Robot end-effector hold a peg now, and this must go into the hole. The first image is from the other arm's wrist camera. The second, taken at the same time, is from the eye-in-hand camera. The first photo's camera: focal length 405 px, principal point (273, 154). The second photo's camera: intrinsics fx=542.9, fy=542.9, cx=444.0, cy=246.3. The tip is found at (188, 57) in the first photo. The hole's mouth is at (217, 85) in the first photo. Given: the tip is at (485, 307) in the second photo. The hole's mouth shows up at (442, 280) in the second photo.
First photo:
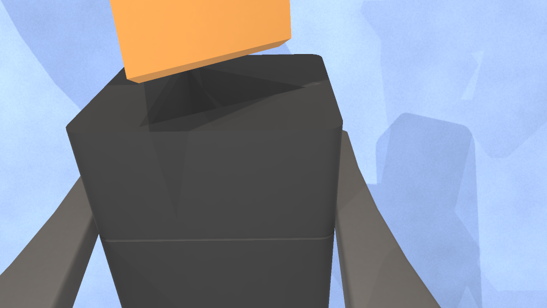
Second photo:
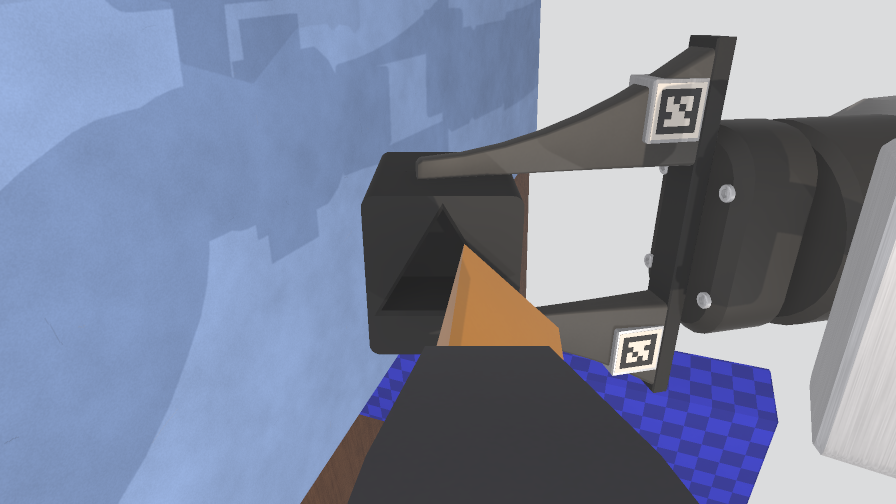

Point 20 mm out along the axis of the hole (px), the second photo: (442, 320)

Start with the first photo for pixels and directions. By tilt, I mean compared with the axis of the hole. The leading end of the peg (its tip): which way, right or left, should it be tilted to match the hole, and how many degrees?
Left, 2°

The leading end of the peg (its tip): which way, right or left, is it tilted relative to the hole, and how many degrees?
Right, 2°
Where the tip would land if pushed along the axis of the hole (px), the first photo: (194, 106)

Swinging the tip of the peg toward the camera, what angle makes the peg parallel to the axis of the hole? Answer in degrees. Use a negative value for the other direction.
-6

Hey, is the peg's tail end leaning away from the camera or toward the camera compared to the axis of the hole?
Away

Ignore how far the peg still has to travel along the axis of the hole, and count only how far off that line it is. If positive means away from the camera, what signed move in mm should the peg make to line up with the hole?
+9.8 mm
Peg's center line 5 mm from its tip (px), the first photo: (183, 26)

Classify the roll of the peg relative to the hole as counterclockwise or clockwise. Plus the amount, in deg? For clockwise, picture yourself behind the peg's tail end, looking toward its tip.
Counterclockwise, 17°
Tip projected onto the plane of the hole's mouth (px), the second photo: (483, 290)

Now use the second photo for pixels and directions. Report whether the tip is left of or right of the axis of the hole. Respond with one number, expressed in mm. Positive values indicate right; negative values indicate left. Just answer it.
10.3

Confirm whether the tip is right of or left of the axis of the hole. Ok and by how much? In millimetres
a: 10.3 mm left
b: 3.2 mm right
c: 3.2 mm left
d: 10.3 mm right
d
